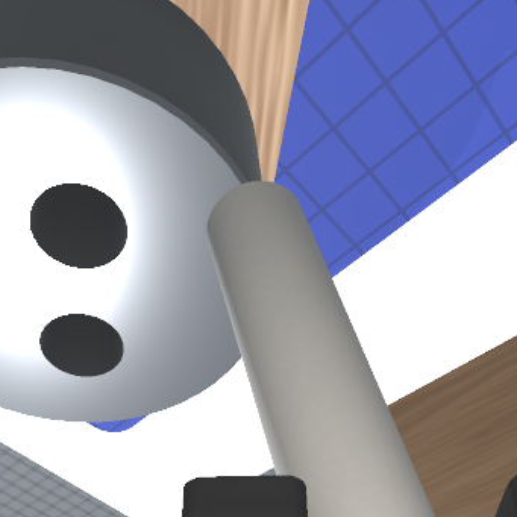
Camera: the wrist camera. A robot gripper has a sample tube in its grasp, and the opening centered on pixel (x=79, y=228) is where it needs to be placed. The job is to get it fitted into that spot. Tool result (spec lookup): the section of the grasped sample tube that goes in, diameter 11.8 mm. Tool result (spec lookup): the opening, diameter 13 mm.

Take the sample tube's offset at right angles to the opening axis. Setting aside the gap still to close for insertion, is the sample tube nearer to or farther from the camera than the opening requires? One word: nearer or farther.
nearer
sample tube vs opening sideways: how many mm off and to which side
22 mm, right
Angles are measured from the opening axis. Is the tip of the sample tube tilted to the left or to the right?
The tip is tilted to the left.
